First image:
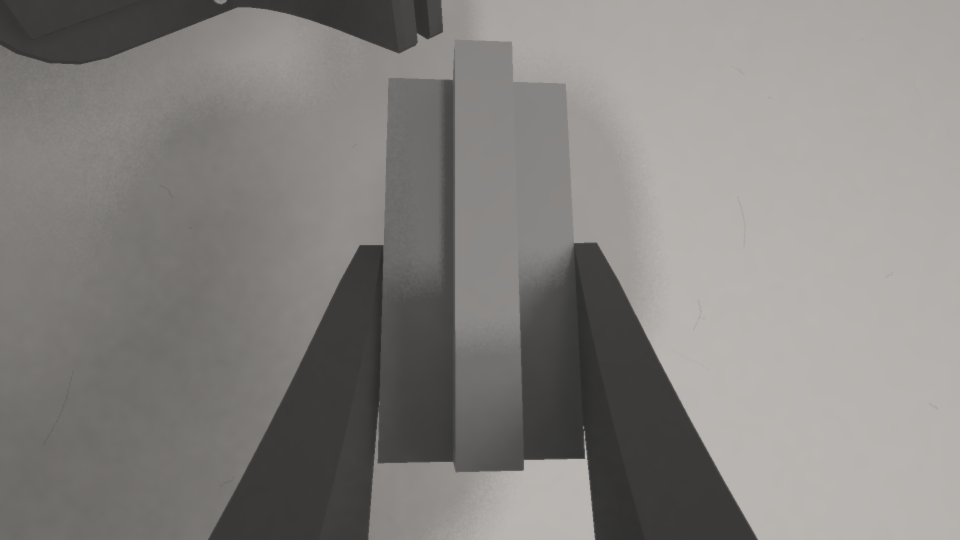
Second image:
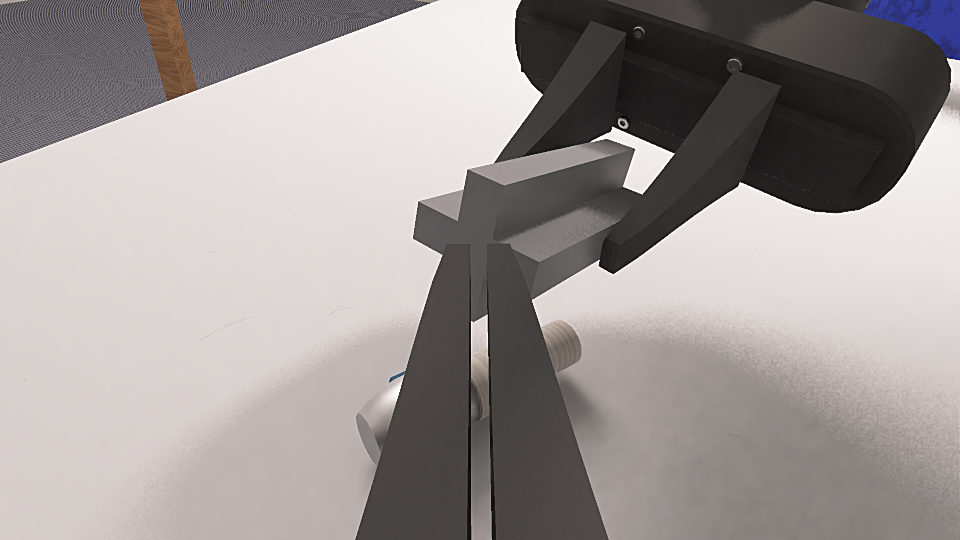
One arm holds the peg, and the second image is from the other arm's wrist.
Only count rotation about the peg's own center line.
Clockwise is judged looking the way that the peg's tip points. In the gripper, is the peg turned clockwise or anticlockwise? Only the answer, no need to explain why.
clockwise
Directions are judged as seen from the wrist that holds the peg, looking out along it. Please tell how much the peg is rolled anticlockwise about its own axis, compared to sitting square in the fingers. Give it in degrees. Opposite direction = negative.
-4
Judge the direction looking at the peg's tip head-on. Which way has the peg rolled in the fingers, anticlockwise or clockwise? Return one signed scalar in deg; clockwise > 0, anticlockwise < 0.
-4
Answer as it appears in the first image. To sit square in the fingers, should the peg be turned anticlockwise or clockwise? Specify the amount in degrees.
anticlockwise, 4°
